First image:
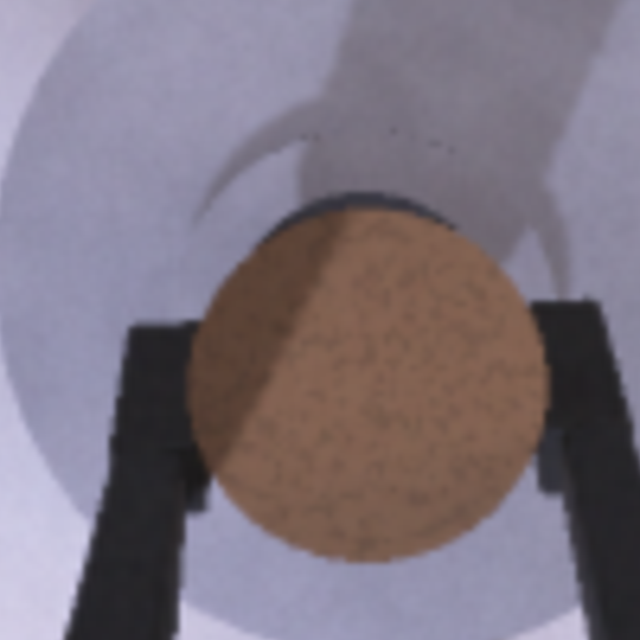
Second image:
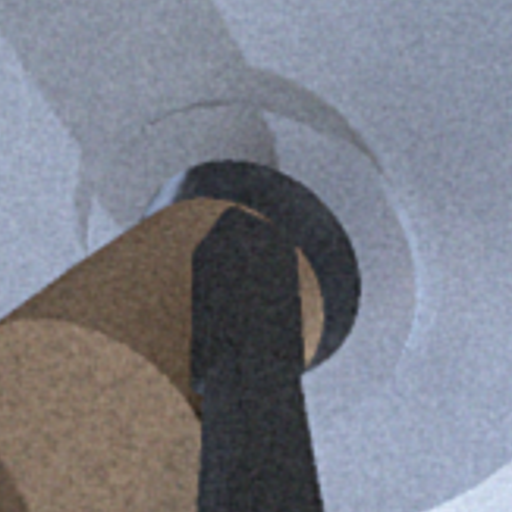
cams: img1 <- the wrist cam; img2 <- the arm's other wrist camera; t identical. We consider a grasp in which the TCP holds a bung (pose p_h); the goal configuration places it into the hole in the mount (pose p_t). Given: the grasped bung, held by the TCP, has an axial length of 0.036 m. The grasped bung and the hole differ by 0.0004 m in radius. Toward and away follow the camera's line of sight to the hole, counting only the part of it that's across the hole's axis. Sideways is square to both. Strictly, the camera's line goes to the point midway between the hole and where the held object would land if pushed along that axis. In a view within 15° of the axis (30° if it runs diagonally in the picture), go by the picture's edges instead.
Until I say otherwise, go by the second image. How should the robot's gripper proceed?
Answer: It's lined up and straight, so slide it straight in.
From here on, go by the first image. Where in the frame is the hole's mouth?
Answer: [363, 325]
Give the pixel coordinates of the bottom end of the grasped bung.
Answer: [364, 333]
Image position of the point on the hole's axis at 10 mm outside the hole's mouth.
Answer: [364, 337]
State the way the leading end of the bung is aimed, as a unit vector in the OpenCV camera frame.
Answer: [0.02, -0.01, 1.00]
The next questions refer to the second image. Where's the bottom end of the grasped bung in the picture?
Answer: [219, 299]
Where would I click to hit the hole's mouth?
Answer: [244, 273]
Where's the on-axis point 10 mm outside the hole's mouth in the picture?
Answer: [213, 308]
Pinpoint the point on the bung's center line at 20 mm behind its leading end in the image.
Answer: [146, 380]
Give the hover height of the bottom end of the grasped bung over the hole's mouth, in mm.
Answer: 8
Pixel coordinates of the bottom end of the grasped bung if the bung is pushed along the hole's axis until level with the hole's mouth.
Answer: [244, 271]
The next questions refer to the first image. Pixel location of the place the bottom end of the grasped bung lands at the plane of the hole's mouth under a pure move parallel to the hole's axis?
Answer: [364, 323]
